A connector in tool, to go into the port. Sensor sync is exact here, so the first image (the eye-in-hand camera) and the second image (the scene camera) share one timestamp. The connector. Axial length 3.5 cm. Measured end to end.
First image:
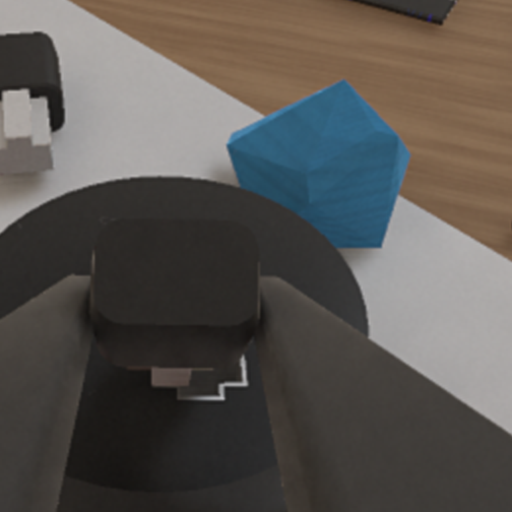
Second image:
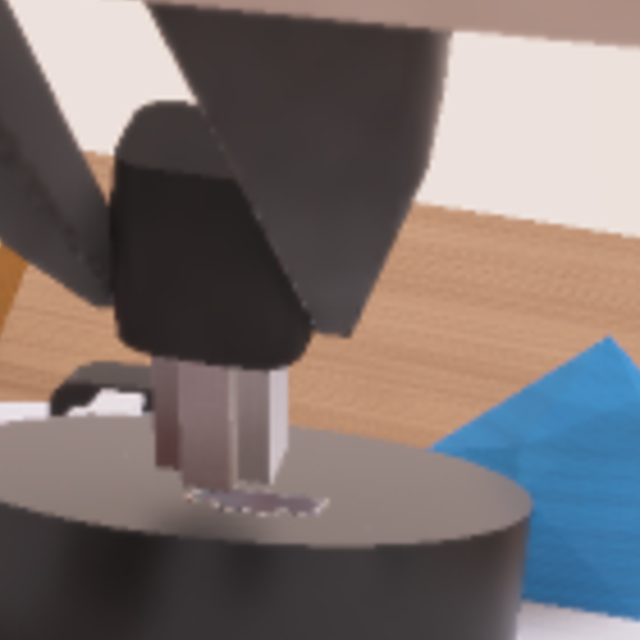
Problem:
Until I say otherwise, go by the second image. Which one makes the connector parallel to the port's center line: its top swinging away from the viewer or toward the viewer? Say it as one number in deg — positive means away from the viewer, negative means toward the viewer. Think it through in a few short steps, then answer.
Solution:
If it were straight, the connector would be seen about 79° from end-on
It's seen about 53° from end-on
Its top leans 79 - 53 = 26° toward the viewer, so its tip points away from the viewer
So: 26
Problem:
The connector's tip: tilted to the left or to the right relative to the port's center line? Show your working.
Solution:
Tip at (222, 457)
30 mm back along its center line: (215, 189)
If it were straight, that would be at (249, 140)
The difference has a component of 28.8 px to the left
At about 10.79 px/mm, that's 28.8 / 10.79 = 2.7 mm
Its top leans asin(2.7 / 30) = 5° that way, so its tip points to the right
So: Right
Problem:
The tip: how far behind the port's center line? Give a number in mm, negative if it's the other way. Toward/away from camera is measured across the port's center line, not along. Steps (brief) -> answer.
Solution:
The second image: tip at (222, 457), port at (258, 499)
The first image: tip at (170, 346), port at (198, 364)
Let g be the gap along the axis, d the offset away from the second image's camera, and s the offset to the right in the second image
s ≈ -3.8 mm
In the second image it looks 3.8 mm out along the axis: 0.98 g + 0.2 d = 3.8
In the first image it looks 2.2 mm out along the axis: 0.62 g + 0.75 d + 0.22 s = 2.2
Solving: g = 3.7 mm, d = 1.0 mm
So: 1.0
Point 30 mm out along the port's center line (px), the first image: (205, 204)
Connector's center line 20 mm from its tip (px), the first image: (173, 309)
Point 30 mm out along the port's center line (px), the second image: (286, 184)
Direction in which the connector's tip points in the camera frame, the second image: [0.05, 0.67, 0.74]
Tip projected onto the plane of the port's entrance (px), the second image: (219, 494)
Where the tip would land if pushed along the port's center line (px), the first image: (170, 362)
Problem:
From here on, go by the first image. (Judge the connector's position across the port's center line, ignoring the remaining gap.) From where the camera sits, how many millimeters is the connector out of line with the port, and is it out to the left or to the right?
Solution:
4.0 mm, to the left
